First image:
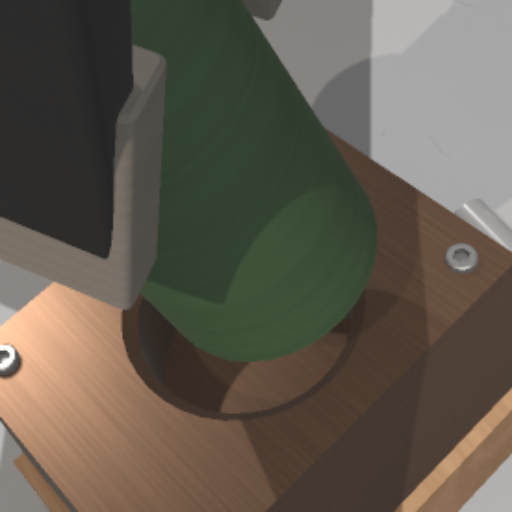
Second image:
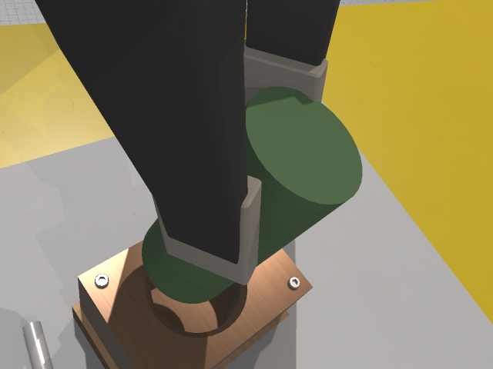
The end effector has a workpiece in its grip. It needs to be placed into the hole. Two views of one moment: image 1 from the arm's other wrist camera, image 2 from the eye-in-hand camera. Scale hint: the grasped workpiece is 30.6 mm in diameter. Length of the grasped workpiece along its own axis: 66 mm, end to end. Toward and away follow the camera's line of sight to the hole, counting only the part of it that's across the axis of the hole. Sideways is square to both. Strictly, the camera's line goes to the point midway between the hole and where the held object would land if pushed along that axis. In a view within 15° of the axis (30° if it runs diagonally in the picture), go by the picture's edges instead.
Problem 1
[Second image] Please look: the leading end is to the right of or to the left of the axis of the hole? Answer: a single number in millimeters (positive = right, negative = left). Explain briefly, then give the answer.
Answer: Leading end at (188,256), hole at (197,284)
Gap along the axis ≈ 16.3 mm
Pushed straight in, it lands at (180,274)
Its miss has a component of 20.0 px left
Scale that way ≈ 2.88 px/mm
Offset = 20.0 / 2.88 = 6.9 mm
Answer: -6.9

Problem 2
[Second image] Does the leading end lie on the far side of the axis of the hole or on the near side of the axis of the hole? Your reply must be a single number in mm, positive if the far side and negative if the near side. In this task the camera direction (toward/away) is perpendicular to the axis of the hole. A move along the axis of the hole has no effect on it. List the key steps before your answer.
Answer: The second image: leading end at (188,256), hole at (197,284)
The first image: leading end at (265,252), hole at (240,303)
Let g be the gap along the axis, d the offset away from the second image's camera, and s the offset to the right in the second image
s ≈ -7.0 mm
In the second image it looks 6.2 mm out along the axis: 0.37 g + 0.93 d + 0.05 s = 6.2
In the first image it looks 5.2 mm out along the axis: 0.54 g - 0.7 d + 0.47 s = 5.2
Solving: g = 16.4 mm, d = 0.5 mm
Answer: +0.5

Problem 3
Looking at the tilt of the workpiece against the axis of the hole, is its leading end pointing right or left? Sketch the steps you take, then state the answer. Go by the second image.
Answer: Leading end at (188,256)
50 mm back along its center line: (269,177)
If it were straight, that would be at (224,173)
The difference has a component of 43.2 px right
At about 4.24 px/mm, that's 43.2 / 4.24 = 10.2 mm
Its upper end leans asin(10.2 / 50) = 12° that way, so its leading end points left
Answer: left

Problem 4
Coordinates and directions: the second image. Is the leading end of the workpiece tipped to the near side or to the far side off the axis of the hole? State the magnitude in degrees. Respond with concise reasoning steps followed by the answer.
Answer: Leading end at (188,256)
50 mm back along its center line: (269,177)
If it were straight, that would be at (224,173)
The difference has a component of 19.3 px to the far side
At about 3.42 px/mm, that's 19.3 / 3.42 = 5.6 mm
Its upper end leans asin(5.6 / 50) = 6° that way, so its leading end points to the near side
Answer: near side, 6°
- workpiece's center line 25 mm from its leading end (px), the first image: (181,149)
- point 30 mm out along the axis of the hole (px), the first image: (195,178)
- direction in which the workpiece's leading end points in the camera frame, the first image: [0.47, 0.59, 0.65]
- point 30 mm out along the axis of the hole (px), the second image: (216,250)
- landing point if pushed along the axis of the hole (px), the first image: (285,316)
